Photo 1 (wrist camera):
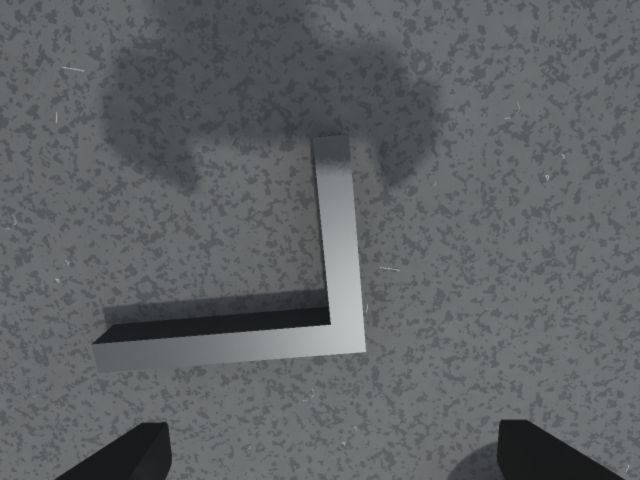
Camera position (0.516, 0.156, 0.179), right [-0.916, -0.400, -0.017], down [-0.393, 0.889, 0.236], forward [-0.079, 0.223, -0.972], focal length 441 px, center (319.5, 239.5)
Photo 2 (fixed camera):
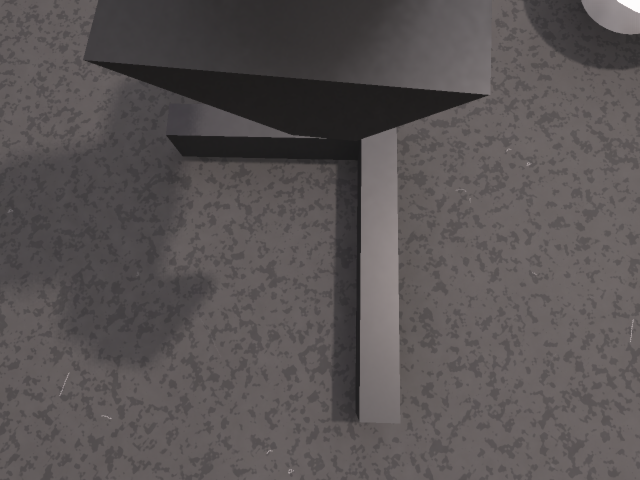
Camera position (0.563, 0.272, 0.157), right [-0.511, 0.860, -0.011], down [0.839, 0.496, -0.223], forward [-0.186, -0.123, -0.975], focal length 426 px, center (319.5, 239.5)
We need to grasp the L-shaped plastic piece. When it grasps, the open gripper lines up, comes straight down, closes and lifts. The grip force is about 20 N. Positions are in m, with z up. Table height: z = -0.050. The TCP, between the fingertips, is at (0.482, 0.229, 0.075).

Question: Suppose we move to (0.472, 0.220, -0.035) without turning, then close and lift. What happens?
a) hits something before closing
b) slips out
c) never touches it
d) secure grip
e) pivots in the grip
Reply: d
